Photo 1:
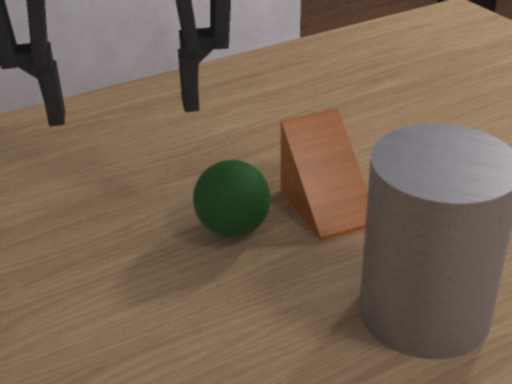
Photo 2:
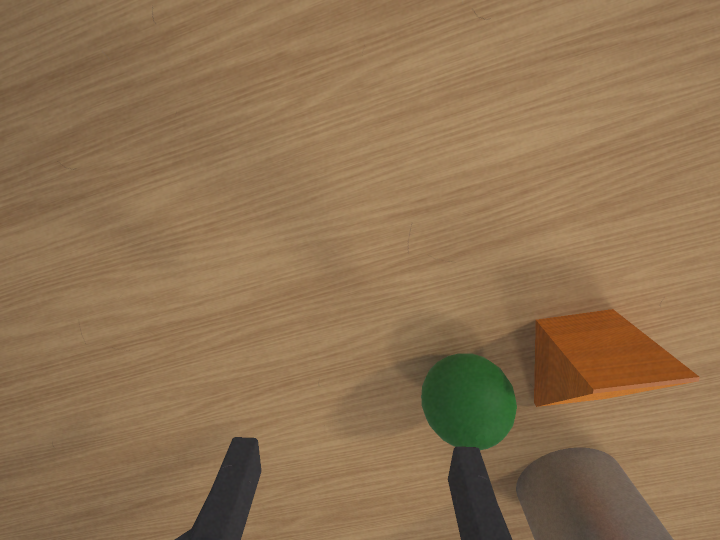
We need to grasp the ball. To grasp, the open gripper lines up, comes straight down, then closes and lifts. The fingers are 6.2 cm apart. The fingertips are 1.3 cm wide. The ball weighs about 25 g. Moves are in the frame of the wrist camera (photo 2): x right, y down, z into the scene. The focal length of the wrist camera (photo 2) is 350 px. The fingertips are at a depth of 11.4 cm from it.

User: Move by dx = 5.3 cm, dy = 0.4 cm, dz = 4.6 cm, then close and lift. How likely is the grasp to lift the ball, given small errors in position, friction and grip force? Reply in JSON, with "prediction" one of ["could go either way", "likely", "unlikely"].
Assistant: {"prediction": "could go either way"}
